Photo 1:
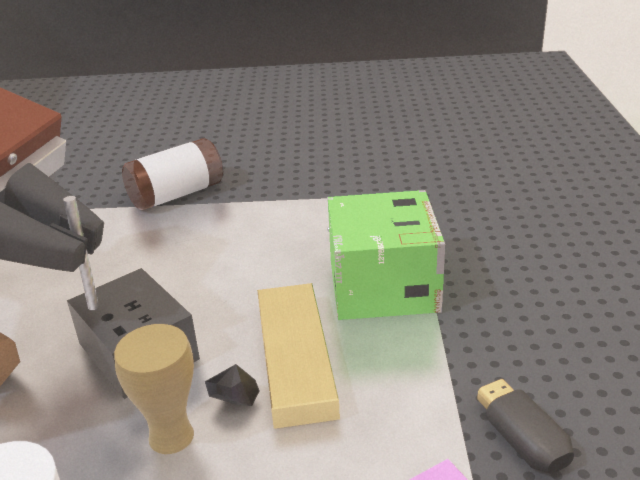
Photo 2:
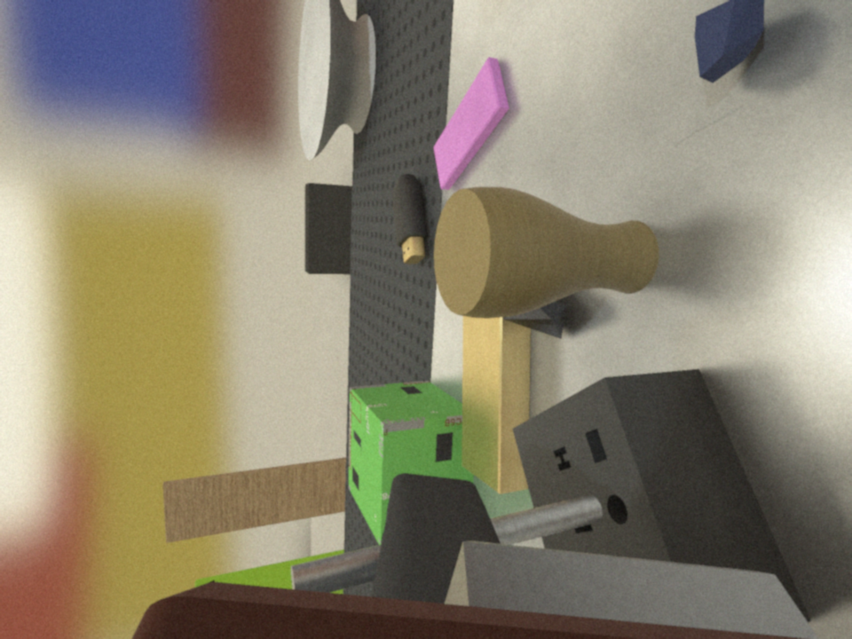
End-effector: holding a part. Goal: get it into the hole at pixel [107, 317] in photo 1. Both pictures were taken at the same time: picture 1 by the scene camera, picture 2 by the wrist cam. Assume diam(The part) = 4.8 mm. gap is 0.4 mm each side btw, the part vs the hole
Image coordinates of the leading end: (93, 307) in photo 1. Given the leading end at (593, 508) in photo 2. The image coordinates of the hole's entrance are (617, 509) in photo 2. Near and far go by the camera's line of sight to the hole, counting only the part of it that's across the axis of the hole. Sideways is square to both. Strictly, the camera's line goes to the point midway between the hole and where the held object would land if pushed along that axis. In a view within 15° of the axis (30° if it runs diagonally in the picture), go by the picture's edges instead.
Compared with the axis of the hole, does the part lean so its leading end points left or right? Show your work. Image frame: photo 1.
Leading end at (93, 307)
50 mm back along its center line: (71, 208)
If it were straight, that would be at (67, 211)
The difference has a component of 4.5 px right
At about 2.53 px/mm, that's 4.5 / 2.53 = 1.8 mm
Its back end leans asin(1.8 / 50) = 2° that way, so its leading end points left
Answer: left
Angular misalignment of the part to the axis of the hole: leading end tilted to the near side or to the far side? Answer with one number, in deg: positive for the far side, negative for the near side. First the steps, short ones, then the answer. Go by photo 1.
Leading end at (93, 307)
50 mm back along its center line: (71, 208)
If it were straight, that would be at (67, 211)
The difference has a component of 2.1 px to the far side
At about 1.14 px/mm, that's 2.1 / 1.14 = 1.8 mm
Its back end leans asin(1.8 / 50) = 2° that way, so its leading end points to the near side
Answer: -2
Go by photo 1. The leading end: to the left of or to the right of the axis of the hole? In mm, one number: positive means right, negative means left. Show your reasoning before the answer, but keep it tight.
Leading end at (93, 307), hole at (107, 317)
Gap along the axis ≈ 9.5 mm
Pushed straight in, it lands at (98, 323)
Its miss has a component of 10.6 px left
Scale that way ≈ 2.28 px/mm
Offset = 10.6 / 2.28 = 4.6 mm
Answer: -4.6
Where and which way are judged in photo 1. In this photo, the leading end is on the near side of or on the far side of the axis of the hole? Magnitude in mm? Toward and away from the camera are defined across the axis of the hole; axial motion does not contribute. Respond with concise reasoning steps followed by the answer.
Photo 1: leading end at (93, 307), hole at (107, 317)
Photo 2: leading end at (593, 508), hole at (617, 509)
Let g be the gap along the axis, d the offset away from photo 1's camera, and s the offset to the right in photo 1
s ≈ -4.6 mm
In photo 1 it looks 6.1 mm out along the axis: 0.81 g + 0.59 d = 6.1
In photo 2 it looks -1.1 mm across the axis (down is positive): 0.96 d - 0.28 s = -1.1
Solving: g = 9.3 mm, d = -2.5 mm
Answer: near side, 2.5 mm
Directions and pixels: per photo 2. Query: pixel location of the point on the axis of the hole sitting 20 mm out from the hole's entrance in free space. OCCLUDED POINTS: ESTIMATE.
(533, 527)
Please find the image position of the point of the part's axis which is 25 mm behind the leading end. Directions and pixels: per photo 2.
(473, 538)
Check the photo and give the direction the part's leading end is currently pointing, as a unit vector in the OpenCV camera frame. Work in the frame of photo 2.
[0.93, -0.07, 0.35]
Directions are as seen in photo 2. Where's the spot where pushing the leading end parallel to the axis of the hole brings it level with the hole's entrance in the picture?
(632, 500)
